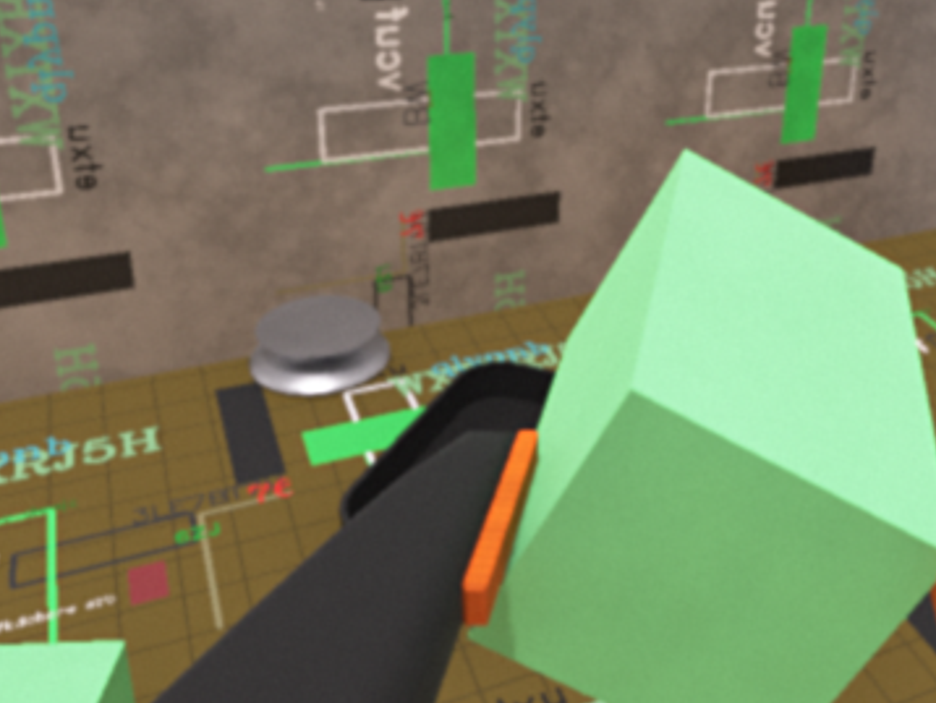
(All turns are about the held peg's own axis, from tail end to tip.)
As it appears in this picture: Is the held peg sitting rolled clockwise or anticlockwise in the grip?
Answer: Clockwise
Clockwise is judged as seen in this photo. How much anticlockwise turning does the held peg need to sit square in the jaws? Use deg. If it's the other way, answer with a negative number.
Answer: 28
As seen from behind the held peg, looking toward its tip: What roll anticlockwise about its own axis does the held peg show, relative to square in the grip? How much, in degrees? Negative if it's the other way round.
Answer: -28
